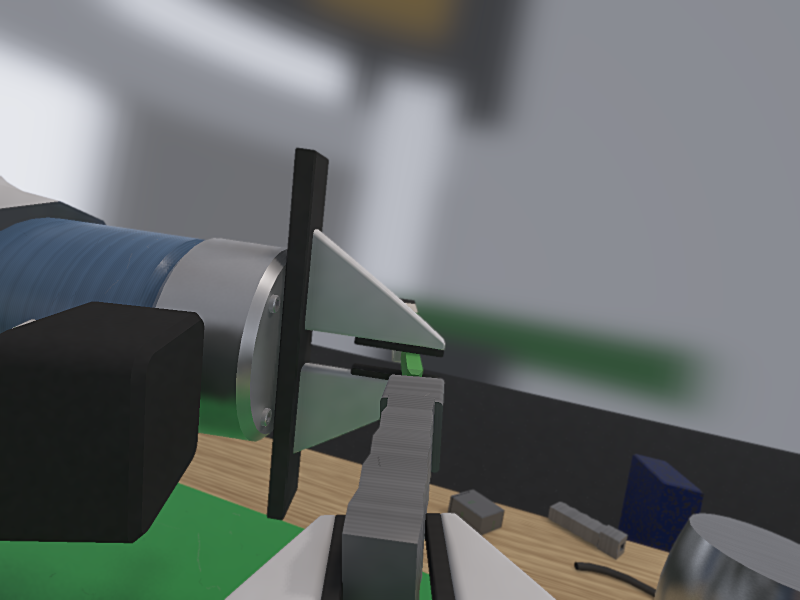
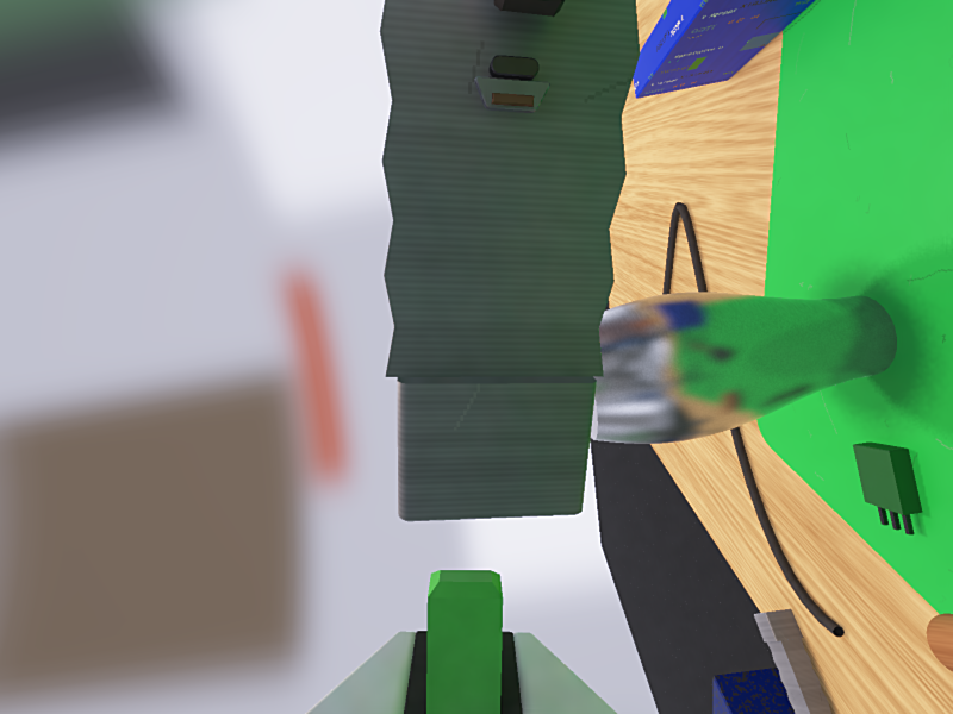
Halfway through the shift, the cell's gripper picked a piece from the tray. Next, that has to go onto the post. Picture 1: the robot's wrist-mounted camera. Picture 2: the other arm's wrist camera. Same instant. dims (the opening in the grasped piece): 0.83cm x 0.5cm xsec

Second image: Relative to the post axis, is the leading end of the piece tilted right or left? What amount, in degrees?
1° left
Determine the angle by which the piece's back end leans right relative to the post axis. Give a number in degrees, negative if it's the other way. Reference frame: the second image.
1
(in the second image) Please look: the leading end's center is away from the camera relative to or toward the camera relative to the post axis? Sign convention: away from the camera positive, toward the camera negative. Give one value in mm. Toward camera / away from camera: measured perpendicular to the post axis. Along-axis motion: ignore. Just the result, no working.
0.1
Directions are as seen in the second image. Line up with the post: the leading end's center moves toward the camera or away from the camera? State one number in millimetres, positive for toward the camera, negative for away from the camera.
0.1
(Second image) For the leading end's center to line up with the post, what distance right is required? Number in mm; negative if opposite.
-1.7
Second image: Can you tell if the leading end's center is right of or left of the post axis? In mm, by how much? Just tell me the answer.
1.7 mm right
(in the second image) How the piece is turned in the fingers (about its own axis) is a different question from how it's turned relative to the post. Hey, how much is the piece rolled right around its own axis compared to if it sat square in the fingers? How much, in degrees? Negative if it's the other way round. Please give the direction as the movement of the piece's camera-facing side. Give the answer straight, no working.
-1
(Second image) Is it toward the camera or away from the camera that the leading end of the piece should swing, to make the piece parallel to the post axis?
Toward
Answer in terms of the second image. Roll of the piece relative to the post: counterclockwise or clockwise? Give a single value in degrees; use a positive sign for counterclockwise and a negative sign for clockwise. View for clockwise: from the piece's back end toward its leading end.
6
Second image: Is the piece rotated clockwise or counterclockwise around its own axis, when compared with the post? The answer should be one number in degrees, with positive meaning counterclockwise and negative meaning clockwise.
6
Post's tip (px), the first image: (413, 383)
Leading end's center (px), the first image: (415, 407)
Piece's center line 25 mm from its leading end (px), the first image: (403, 469)
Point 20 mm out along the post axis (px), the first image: (418, 420)
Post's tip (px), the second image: (465, 575)
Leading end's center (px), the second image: (483, 480)
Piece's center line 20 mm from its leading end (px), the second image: (492, 288)
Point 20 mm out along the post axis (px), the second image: (468, 390)
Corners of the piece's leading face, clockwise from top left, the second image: (403, 452), (546, 449), (585, 516), (397, 524)
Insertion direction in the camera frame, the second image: [-0.02, 0.99, 0.10]
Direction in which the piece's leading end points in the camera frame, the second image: [-0.04, 0.96, 0.26]
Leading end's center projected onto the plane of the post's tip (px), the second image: (481, 575)
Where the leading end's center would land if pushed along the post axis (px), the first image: (412, 389)
